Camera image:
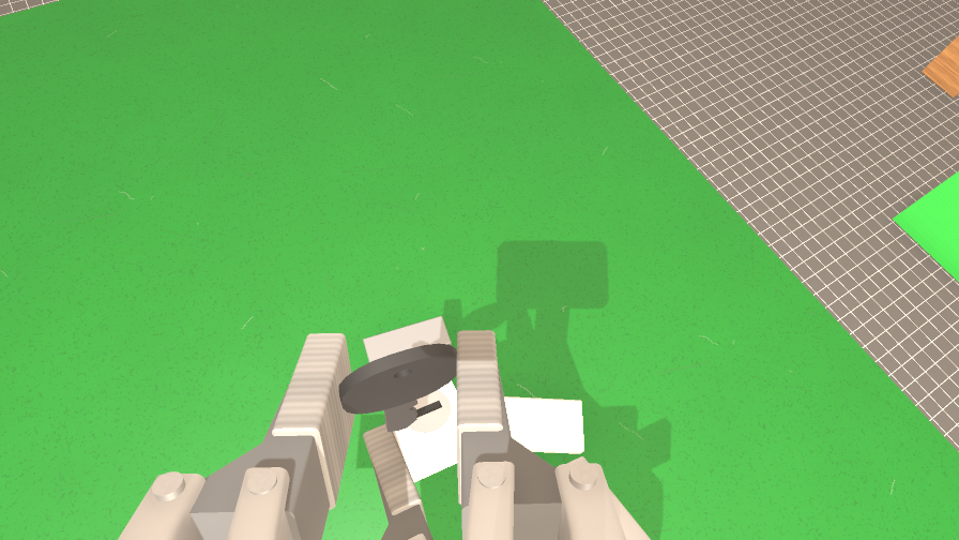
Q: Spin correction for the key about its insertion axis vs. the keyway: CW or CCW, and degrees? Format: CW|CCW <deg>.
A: CCW 4

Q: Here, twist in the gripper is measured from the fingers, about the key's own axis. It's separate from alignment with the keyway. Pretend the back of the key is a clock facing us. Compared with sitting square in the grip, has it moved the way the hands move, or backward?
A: It has moved backward, 20°.

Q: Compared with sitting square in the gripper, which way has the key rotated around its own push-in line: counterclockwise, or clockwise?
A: It has rotated counterclockwise, by 20 degrees.

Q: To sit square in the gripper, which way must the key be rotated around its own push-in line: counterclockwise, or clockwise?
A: It must be rotated clockwise, by 20 degrees.

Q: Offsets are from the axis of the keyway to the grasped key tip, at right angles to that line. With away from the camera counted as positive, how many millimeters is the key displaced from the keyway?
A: -5.4 mm

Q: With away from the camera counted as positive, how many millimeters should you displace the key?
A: 5.4 mm

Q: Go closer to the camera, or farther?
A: Farther.

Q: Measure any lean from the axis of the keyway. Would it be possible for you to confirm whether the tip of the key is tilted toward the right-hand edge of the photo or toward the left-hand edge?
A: It is tilted toward the left-hand edge.

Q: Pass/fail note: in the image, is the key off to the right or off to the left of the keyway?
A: Off to the left

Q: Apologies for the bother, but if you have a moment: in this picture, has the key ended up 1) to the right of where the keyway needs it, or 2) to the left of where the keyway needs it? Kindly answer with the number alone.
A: 2

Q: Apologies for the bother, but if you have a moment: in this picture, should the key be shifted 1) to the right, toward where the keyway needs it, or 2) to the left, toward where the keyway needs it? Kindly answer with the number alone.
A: 1

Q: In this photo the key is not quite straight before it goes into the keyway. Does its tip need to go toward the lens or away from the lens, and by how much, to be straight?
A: Toward the lens, 13°

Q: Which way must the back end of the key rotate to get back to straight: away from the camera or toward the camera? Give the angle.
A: Away from the camera, 13°

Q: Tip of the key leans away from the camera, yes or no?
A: Yes
